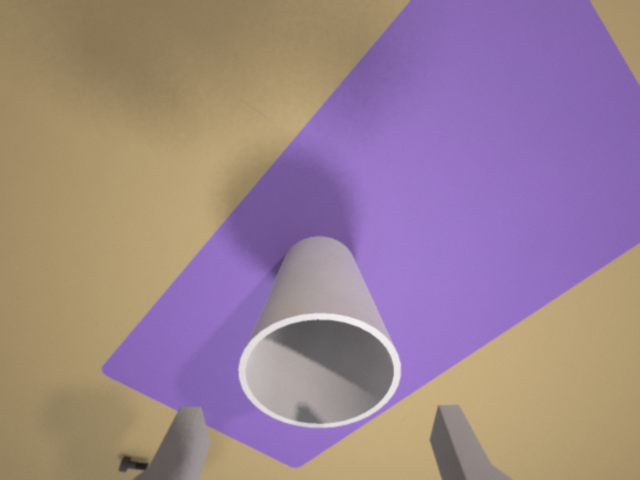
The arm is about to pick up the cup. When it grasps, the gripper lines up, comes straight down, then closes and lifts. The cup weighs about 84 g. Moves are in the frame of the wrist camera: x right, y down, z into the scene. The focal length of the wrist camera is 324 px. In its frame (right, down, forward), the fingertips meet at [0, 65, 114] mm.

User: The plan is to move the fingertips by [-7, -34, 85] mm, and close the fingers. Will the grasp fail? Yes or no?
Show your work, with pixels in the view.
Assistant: Open fingertips: [242, 290] and [373, 289]
Their height above the table: 64 mm
Way in: a finger hits the cup at [397, 354].
Answer: Yes

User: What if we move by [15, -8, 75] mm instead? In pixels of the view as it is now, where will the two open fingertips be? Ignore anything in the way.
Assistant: [277, 337] and [414, 336]

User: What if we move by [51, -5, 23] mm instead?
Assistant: [345, 384] and [535, 382]

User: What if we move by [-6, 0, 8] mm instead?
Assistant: [197, 413] and [409, 411]

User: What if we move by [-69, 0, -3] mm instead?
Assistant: [2, 430] and [236, 428]
